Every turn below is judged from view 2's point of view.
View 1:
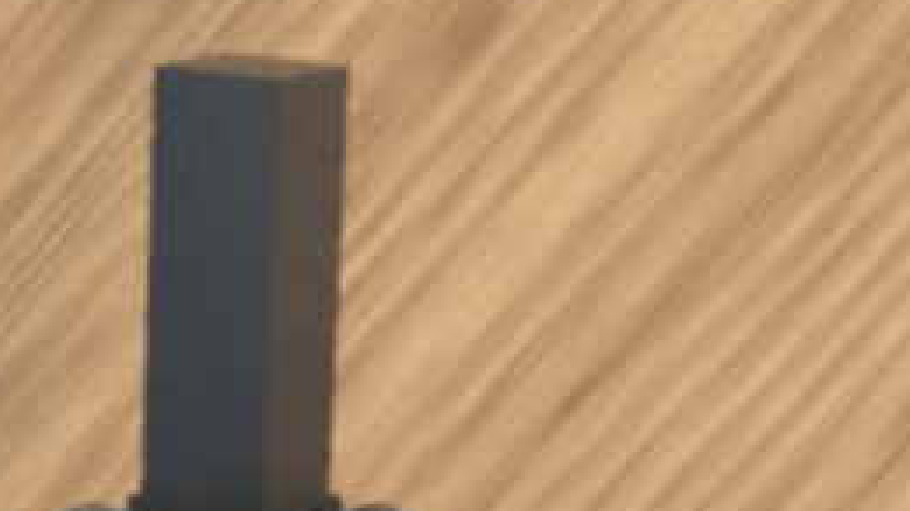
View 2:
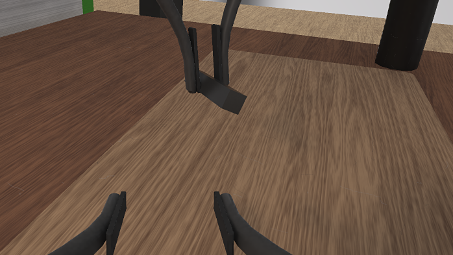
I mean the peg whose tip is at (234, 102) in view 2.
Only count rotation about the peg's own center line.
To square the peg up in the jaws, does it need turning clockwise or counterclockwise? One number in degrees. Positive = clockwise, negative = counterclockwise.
-30.2

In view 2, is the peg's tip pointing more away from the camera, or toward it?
toward
